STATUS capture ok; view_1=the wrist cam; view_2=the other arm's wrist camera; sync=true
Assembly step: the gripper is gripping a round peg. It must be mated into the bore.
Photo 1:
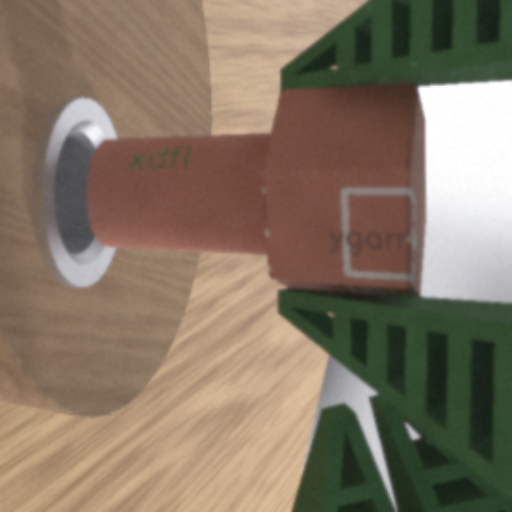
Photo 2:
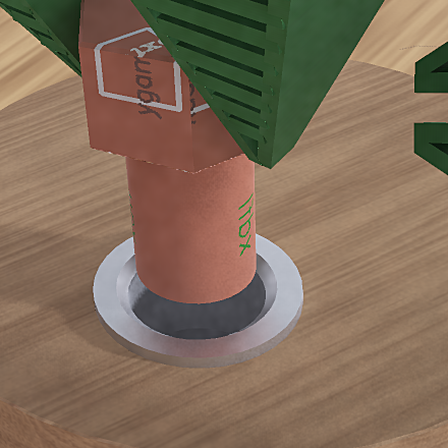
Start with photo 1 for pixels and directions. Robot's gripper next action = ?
It's lined up and straight, so slide it straight in.
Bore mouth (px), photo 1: (87, 192)
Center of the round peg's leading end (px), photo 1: (109, 192)
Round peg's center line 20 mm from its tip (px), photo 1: (238, 193)
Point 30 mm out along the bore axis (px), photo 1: (282, 193)
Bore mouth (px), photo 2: (195, 284)
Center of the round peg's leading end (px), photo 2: (195, 264)
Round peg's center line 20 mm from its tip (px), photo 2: (188, 153)
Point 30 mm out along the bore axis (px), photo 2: (183, 117)
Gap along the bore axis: 3.8 mm
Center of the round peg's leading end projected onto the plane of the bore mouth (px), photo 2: (196, 283)
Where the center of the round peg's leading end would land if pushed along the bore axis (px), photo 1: (88, 192)
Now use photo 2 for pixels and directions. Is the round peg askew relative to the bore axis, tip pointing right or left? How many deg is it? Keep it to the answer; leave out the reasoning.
0 deg
